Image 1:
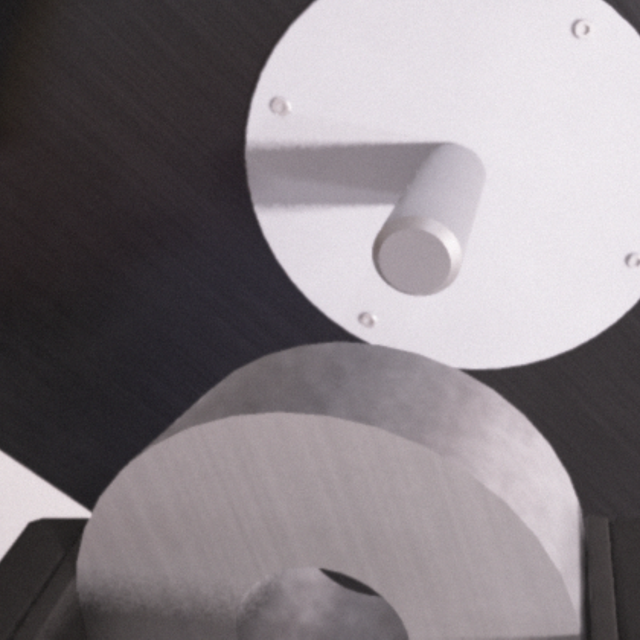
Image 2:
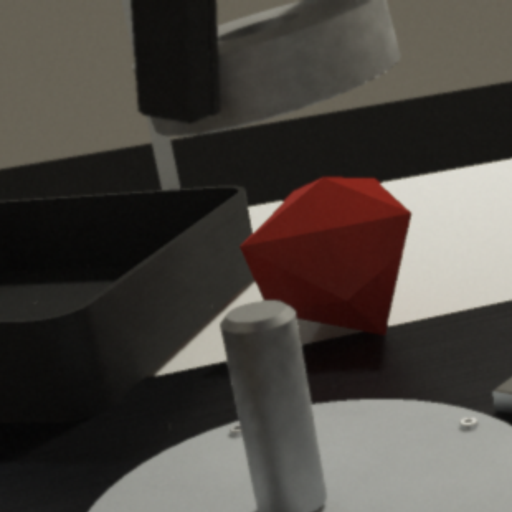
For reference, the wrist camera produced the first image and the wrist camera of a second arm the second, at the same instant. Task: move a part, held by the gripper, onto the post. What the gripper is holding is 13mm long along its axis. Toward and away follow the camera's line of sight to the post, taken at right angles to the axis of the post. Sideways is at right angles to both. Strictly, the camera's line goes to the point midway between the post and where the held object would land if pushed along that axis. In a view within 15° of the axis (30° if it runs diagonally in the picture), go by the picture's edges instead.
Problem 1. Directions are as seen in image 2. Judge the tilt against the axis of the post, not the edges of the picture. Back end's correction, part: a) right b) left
a

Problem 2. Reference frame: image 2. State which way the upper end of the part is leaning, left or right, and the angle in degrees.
Left, 8 degrees

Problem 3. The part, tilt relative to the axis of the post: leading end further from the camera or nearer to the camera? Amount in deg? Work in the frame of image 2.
1° further

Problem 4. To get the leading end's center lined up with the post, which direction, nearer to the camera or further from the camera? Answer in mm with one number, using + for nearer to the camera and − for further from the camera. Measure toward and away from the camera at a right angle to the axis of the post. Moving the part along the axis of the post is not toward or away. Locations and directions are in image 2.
-4

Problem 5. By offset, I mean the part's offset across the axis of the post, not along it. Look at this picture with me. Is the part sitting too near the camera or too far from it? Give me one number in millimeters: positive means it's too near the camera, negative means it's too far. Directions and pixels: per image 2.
+4 mm
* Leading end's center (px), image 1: (371, 536)
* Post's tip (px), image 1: (414, 261)
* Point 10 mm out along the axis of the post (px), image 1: (402, 289)
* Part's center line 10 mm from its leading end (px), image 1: (335, 613)
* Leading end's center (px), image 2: (277, 92)
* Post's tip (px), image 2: (256, 311)
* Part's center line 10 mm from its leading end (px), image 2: (262, 42)
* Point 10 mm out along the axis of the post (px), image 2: (248, 267)
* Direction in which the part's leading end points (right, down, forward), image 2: [0.26, 0.87, 0.42]
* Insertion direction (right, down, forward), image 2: [0.13, 0.90, 0.41]
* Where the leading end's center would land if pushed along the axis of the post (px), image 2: (313, 307)
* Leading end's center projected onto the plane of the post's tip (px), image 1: (437, 320)

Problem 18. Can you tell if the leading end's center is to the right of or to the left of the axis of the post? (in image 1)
Right
